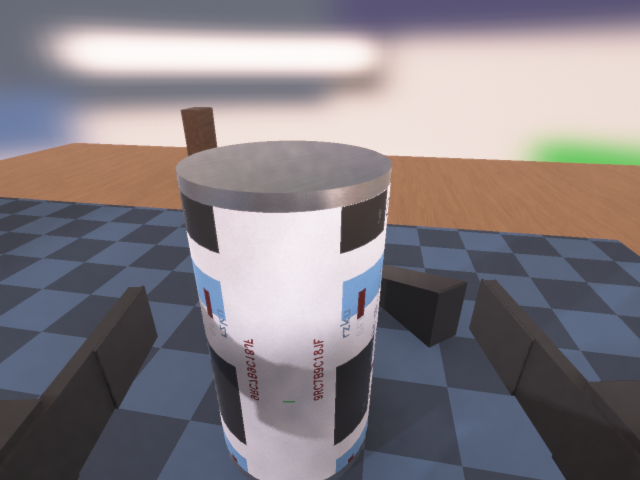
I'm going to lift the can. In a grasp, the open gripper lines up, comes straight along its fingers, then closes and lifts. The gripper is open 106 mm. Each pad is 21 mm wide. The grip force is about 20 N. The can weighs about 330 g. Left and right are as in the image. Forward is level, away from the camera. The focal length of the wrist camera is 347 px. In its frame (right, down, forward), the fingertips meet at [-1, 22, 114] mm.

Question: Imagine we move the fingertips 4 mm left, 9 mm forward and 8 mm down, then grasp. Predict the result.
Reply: It's held firmly, and lifts cleanly.
